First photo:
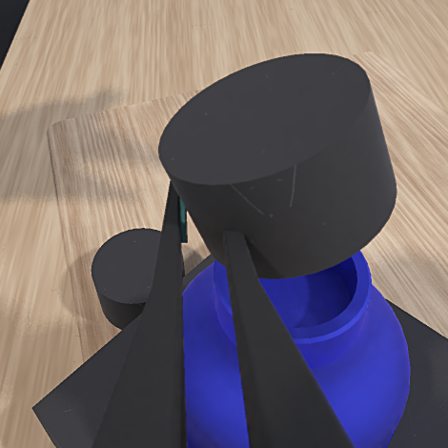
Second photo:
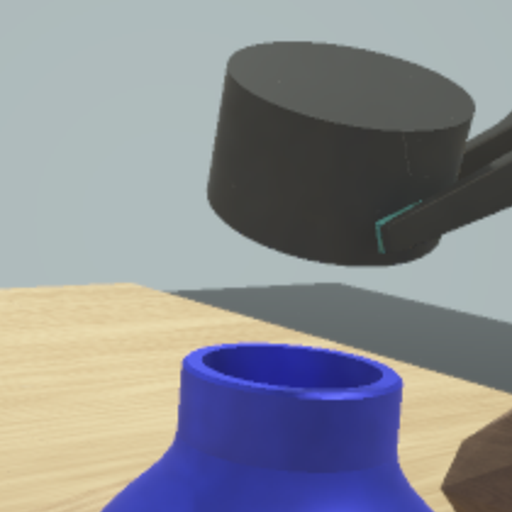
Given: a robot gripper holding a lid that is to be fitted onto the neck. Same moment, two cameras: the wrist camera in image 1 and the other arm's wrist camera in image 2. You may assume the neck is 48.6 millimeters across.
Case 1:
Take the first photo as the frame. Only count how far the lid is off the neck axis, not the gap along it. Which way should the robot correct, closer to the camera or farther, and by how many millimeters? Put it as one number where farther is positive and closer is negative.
+4.3 mm
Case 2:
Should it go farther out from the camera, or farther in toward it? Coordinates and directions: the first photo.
Farther out from the camera, 4.3 mm.
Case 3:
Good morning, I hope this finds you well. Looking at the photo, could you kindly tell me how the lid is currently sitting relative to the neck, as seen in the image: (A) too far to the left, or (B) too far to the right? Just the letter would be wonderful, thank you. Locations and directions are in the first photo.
A
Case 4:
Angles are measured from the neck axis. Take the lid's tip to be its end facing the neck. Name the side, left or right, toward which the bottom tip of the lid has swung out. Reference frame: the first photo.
right
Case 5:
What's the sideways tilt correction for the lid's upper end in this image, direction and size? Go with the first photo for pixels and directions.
Right, 20°
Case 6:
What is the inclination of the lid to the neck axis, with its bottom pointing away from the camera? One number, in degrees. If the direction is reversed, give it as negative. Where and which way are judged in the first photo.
-4
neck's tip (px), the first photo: [291, 269]
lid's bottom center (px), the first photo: [294, 202]
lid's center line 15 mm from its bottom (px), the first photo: [276, 158]
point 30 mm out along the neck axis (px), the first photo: [297, 203]
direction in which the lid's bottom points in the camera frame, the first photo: [0.39, 0.77, 0.50]
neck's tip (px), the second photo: [291, 365]
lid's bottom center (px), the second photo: [323, 209]
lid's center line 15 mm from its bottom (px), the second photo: [336, 146]
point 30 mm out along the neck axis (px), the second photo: [302, 230]
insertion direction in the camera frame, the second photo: [-0.07, 0.99, 0.10]
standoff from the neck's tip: 34.8 mm
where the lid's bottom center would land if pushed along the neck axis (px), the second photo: [310, 366]
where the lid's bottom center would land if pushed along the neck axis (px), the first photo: [287, 280]
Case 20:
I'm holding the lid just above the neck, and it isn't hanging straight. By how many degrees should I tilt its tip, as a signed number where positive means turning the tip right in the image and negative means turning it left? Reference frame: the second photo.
7°
